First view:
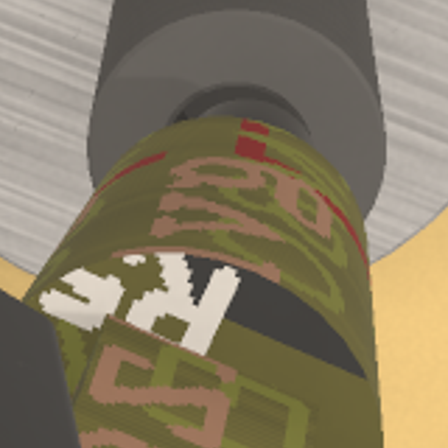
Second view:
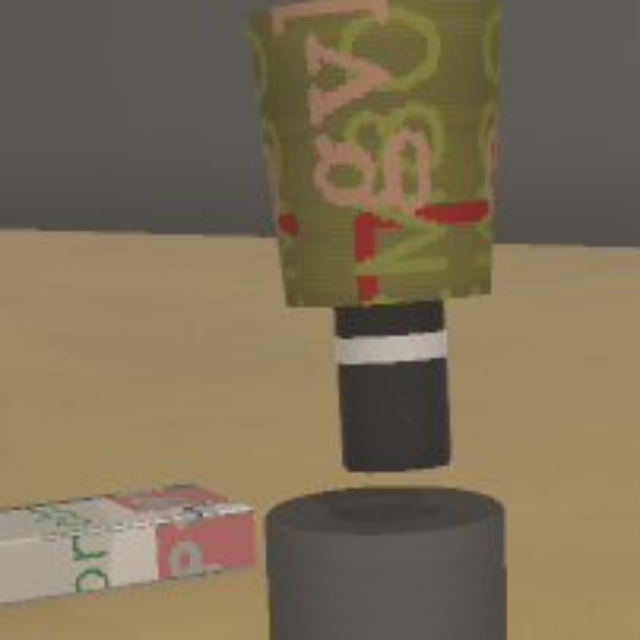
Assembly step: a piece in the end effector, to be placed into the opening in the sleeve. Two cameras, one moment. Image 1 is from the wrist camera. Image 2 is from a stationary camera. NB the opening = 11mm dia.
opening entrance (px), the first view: x=236, y=153
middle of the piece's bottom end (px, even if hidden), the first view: x=248, y=161
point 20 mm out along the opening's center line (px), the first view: x=233, y=262
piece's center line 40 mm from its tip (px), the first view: x=182, y=411
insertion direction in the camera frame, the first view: [0.06, -0.36, 0.93]
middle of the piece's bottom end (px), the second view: x=397, y=466
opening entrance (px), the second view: x=384, y=509
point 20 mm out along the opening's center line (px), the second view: x=378, y=306
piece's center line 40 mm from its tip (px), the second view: x=374, y=46
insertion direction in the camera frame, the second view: [0.05, 0.95, 0.29]
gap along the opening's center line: 4.3 mm
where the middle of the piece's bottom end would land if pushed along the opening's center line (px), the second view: x=398, y=509
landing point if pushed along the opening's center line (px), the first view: x=249, y=140
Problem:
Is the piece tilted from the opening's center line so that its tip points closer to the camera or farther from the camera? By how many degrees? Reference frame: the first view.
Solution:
farther, 0.5 degrees
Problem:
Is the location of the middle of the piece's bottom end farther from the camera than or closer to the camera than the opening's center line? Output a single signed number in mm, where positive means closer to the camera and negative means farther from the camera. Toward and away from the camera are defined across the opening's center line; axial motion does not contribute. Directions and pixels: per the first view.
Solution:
1.1
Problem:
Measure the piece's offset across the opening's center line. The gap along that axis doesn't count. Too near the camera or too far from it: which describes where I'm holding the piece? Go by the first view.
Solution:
Too near the camera.
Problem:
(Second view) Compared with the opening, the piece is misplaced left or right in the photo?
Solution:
Right
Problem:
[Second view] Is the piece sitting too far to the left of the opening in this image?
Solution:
No
